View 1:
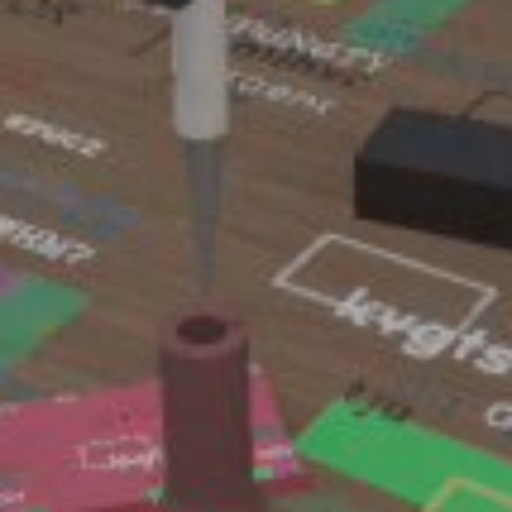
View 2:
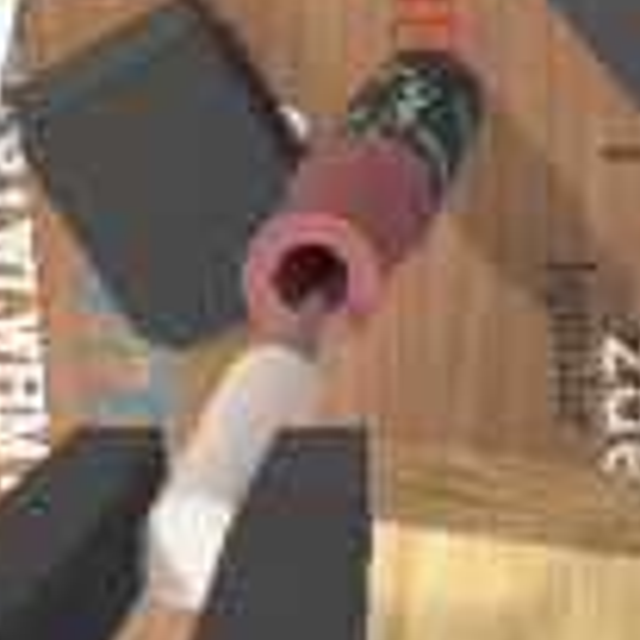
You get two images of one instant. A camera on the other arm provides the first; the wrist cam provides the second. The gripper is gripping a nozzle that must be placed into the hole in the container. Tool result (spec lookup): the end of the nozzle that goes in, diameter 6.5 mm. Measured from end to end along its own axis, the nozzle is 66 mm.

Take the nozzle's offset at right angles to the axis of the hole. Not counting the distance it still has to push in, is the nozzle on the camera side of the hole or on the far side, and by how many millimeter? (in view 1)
On the far side, 1 mm.
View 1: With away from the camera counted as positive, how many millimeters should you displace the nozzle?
-1 mm
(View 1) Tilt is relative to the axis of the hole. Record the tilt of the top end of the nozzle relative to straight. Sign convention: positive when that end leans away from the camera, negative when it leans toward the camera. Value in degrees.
2°
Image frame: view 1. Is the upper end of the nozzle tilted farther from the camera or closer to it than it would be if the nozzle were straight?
farther
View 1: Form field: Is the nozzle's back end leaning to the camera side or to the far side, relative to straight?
The back end leans 2° to the far side.
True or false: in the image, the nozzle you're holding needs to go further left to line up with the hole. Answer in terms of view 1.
True
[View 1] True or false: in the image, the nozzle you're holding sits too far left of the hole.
False
